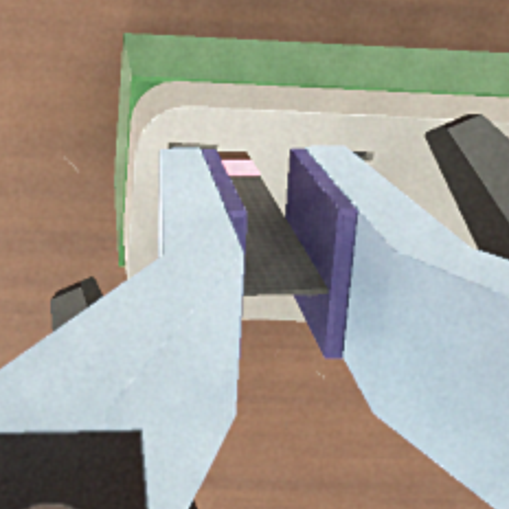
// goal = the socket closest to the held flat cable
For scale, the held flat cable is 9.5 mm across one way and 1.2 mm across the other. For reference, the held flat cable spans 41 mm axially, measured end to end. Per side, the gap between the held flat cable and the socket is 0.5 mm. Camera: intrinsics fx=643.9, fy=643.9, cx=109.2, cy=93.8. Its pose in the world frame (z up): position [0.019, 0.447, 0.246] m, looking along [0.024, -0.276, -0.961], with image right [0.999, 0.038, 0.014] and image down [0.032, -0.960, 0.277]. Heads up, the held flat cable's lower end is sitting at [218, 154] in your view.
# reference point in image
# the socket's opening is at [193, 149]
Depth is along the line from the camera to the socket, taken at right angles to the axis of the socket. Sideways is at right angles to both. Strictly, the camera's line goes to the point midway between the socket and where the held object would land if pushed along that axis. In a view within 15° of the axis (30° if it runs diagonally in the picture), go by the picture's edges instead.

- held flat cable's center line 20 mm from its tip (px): [243, 206]
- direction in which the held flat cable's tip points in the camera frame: [-0.01, -0.28, 0.96]
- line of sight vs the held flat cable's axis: 23.7°
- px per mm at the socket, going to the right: 4.7
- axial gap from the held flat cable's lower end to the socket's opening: 25.3 mm
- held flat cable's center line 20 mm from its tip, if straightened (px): [243, 206]
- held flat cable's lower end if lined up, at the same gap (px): [213, 200]
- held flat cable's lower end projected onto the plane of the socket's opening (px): [197, 110]
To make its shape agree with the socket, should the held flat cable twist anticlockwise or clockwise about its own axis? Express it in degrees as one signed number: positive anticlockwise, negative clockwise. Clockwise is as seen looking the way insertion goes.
-3.8
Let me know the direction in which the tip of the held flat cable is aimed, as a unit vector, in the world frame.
[0.00, 0.00, -1.00]
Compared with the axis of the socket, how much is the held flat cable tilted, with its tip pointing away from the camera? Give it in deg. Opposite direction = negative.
0.0
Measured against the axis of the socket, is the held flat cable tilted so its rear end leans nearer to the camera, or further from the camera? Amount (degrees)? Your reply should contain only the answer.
0.0°
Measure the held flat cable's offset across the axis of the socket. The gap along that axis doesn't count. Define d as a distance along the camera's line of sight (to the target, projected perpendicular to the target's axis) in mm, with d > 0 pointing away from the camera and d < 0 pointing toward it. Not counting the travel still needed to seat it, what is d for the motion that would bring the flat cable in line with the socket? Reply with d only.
7.7
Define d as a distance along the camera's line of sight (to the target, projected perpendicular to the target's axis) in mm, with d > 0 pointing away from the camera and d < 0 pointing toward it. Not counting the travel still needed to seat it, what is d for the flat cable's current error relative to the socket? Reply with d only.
-7.7
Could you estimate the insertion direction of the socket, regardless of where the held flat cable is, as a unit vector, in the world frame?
[0.00, 0.00, -1.00]
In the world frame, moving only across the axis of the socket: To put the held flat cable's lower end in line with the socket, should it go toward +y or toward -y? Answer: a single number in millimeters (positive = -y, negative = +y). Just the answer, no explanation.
8.6
